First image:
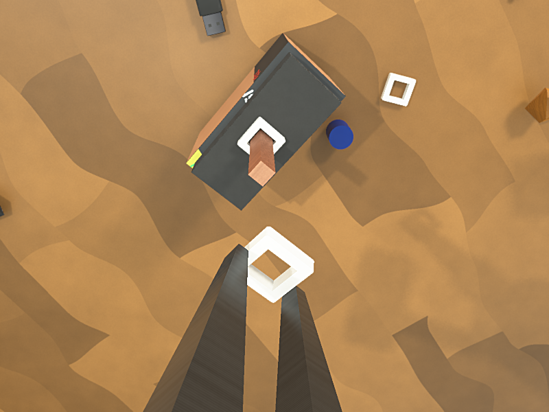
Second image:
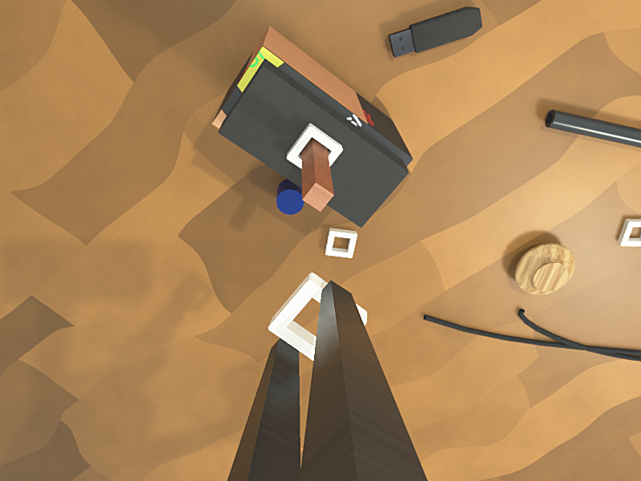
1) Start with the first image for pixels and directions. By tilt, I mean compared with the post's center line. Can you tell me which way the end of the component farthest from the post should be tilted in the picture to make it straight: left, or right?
Right
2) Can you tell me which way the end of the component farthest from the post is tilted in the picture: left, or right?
Left
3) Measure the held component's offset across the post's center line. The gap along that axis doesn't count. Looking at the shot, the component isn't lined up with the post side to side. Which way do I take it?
Left
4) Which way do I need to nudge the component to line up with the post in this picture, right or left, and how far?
Left, 2.6 mm
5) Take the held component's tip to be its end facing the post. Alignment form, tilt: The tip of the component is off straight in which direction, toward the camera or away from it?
The tip is off straight by 7.6° toward the camera.
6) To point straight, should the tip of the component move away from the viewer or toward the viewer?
away
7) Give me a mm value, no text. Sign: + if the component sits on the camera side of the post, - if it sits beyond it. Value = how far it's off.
-2.4
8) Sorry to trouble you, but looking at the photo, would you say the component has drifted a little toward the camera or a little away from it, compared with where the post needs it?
away
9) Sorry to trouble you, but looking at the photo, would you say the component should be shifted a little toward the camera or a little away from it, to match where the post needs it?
toward
